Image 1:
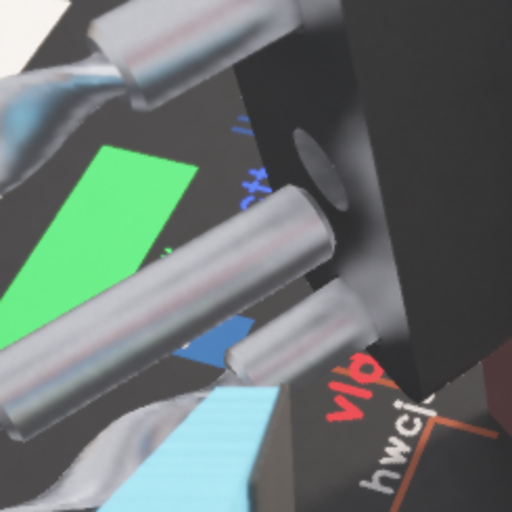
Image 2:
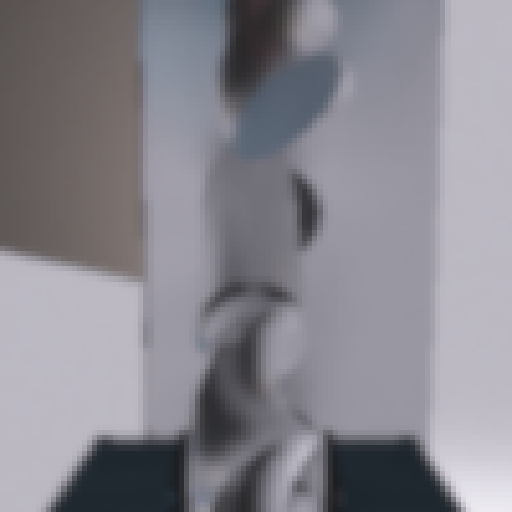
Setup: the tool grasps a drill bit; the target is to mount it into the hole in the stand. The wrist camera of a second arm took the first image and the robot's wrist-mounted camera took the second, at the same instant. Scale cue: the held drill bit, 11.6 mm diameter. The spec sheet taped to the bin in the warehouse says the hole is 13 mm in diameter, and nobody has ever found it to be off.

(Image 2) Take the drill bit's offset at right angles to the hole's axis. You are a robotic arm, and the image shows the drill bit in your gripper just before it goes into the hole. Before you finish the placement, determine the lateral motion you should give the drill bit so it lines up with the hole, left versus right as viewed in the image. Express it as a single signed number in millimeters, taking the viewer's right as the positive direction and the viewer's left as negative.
+2.9 mm
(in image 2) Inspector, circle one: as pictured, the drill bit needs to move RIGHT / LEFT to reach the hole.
Right
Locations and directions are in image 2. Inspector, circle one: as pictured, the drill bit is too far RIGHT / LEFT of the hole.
Left
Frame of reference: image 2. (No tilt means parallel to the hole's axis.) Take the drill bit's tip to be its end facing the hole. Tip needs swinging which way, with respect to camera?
Away from the camera.
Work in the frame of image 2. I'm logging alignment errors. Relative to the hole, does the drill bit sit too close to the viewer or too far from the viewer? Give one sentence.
It sits too close to the viewer.
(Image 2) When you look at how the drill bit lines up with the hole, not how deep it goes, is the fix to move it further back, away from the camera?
Yes
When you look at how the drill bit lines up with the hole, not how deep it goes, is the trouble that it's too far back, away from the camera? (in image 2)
No
